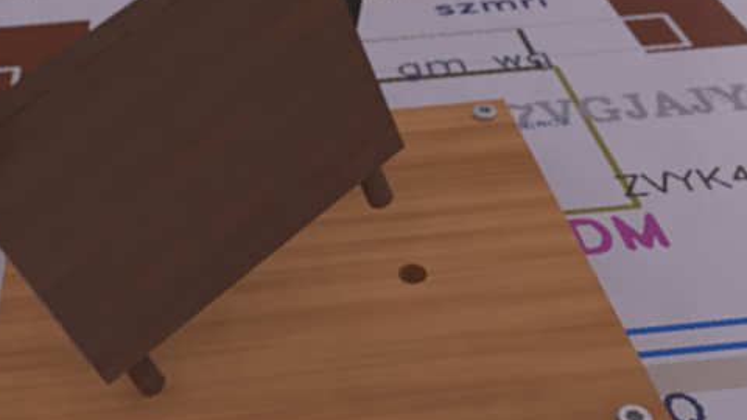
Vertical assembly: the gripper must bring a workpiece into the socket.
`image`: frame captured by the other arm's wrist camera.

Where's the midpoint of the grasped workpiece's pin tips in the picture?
(272, 292)

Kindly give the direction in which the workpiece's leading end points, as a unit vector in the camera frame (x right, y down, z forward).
[0.39, 0.71, 0.59]

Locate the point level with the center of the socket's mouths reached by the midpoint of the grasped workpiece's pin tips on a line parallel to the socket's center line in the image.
(275, 325)

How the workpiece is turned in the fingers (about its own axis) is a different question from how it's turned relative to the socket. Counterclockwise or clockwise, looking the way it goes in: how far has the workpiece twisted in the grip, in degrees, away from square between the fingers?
clockwise, 11 degrees

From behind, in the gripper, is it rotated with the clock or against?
with

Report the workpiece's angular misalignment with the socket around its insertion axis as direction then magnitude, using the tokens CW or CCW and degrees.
CCW 29

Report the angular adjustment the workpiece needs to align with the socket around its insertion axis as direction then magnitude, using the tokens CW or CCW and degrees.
CW 29

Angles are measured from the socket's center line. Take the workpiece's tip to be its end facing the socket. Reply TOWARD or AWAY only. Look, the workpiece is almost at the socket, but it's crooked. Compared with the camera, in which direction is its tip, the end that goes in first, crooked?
TOWARD

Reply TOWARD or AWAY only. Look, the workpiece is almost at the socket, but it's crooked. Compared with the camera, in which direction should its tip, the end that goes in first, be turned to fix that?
AWAY

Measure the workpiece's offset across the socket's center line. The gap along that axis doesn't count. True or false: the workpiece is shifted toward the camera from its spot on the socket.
True

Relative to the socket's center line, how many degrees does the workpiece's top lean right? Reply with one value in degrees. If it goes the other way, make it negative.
-21

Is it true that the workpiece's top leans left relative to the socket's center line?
yes
